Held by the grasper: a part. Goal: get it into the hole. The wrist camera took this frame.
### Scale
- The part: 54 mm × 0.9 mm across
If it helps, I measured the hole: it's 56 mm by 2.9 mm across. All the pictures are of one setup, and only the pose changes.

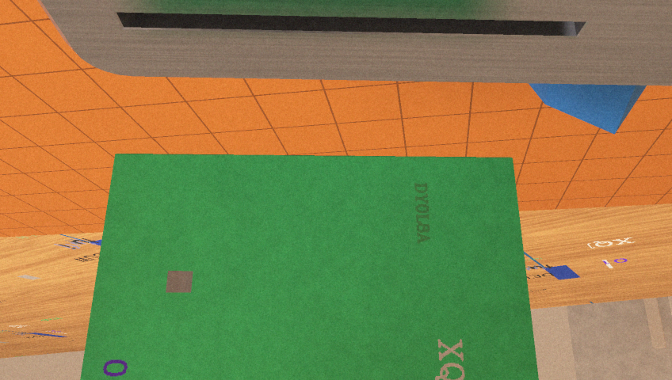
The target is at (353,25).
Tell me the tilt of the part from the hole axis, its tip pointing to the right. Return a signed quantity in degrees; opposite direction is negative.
0

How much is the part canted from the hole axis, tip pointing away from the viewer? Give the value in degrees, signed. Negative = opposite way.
0

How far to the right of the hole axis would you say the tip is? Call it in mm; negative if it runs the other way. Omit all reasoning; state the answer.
-5

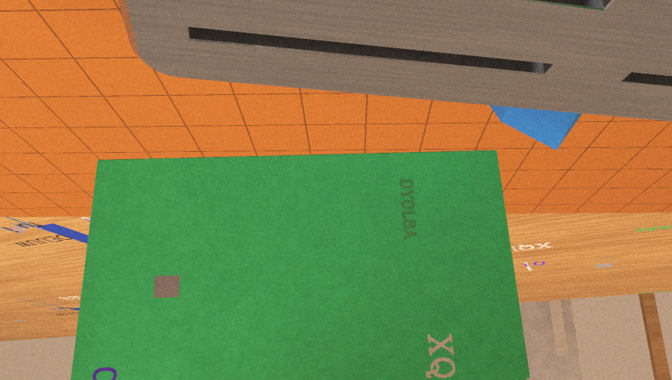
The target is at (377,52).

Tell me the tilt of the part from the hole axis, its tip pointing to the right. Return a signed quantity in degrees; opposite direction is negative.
-2

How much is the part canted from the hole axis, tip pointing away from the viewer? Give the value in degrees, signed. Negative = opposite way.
0

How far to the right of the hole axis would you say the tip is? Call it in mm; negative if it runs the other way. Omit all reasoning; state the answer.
-11

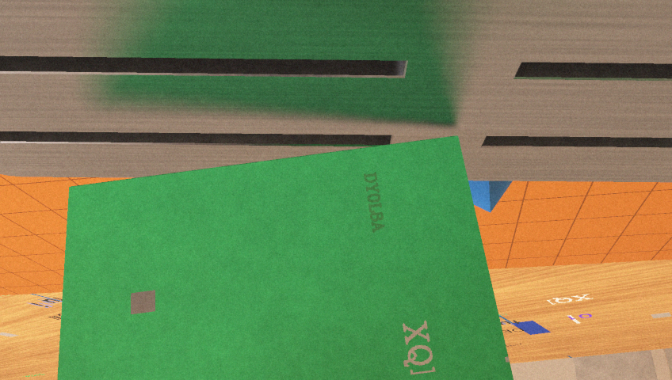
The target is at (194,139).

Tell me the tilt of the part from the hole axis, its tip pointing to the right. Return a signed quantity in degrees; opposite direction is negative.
-7

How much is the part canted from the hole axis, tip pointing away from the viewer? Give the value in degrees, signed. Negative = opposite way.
-2

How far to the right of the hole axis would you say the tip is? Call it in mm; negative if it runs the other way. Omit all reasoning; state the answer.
10
